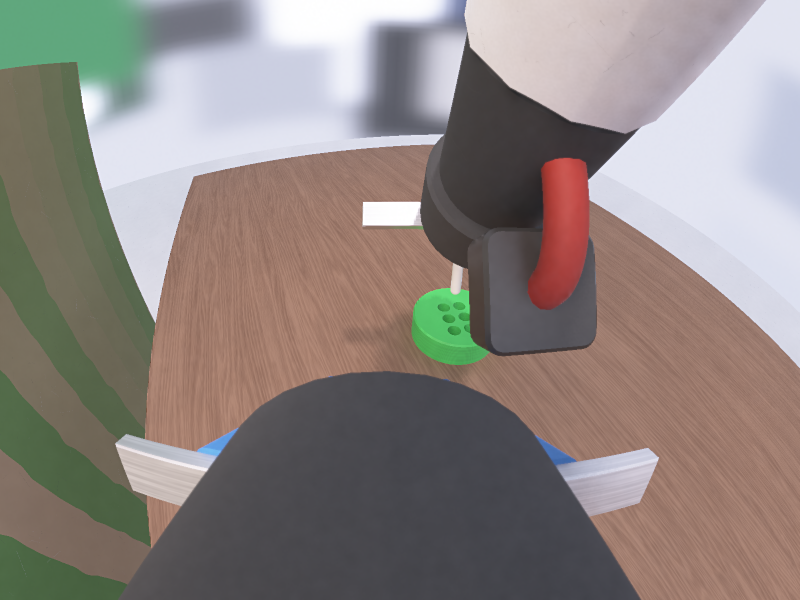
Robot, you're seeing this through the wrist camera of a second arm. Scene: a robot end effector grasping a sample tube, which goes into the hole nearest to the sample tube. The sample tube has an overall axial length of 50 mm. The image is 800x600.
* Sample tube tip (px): [455, 293]
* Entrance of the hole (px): [448, 318]
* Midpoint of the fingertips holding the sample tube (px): [459, 249]
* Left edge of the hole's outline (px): [442, 317]
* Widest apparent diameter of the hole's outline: 13 px
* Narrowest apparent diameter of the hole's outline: 9 px
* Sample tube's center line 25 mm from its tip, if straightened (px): [459, 268]
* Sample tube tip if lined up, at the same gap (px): [453, 293]
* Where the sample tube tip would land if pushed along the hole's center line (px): [450, 318]
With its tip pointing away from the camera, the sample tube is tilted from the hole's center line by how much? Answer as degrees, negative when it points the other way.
-3
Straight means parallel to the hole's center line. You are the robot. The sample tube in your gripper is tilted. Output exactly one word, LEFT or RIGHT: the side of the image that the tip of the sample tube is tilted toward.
RIGHT
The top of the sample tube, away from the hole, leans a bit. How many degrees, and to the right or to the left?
3° to the left
